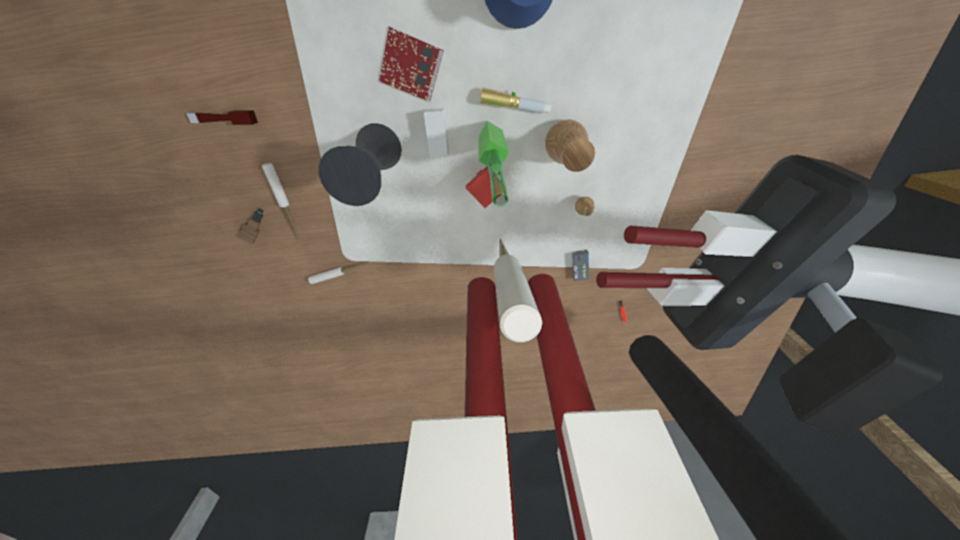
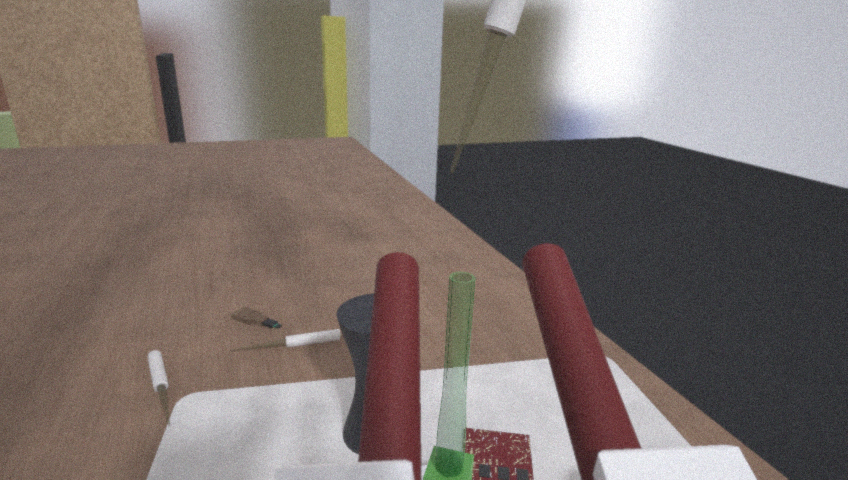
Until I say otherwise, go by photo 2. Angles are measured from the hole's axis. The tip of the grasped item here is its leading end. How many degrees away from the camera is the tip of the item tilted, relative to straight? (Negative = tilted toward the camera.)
-5.9°
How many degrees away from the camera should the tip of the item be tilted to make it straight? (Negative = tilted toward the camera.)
5.9°
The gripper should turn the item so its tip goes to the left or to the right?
So the tip goes to the right.
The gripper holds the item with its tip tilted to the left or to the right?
The tip is tilted to the left.
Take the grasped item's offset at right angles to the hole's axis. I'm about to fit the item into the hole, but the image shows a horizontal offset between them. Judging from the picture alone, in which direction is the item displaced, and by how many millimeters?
Left, 7.0 mm.
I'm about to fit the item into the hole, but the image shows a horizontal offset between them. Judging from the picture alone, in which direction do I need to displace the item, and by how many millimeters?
Right, 7.0 mm.
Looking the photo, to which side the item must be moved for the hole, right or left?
Right
